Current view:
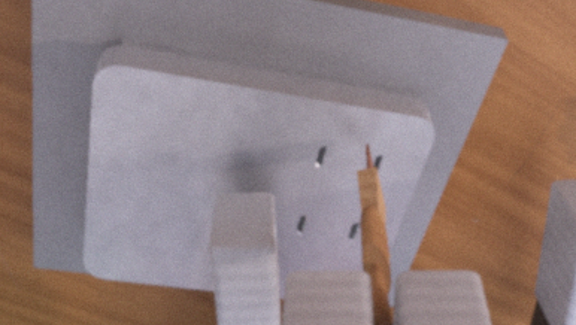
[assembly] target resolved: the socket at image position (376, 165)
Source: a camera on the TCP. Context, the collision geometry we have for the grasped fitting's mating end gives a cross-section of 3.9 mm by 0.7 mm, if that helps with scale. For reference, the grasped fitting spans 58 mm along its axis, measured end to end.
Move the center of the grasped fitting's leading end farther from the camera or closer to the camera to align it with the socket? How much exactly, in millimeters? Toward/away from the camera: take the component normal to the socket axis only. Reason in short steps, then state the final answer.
Tip at (368, 151), socket at (376, 165)
Gap along the axis ≈ 3.2 mm
Pushed straight in, it lands at (366, 140)
Its miss has a component of 26.0 px closer to the camera
Scale that way ≈ 4.4 px/mm
Offset = 26.0 / 4.4 = 5.9 mm
Answer: Farther, 5.9 mm
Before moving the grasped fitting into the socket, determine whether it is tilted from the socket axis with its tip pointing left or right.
Right
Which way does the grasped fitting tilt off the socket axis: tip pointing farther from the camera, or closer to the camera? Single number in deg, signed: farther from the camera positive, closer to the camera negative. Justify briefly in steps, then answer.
If it were straight, the grasped fitting would be seen about 36° from end-on
It's seen about 29° from end-on
Its rear end leans 36 - 29 = 7° closer to the camera, so its tip points farther from the camera
Answer: 7
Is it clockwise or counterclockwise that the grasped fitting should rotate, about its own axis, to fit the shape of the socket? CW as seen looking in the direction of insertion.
Clockwise
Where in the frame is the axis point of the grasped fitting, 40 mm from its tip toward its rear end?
(378, 291)
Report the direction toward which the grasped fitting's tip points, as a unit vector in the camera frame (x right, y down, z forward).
[0.00, -0.61, 0.79]
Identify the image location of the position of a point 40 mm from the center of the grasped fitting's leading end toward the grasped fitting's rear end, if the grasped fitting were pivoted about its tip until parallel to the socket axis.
(403, 315)
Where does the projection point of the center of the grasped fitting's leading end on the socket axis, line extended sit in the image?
(379, 175)
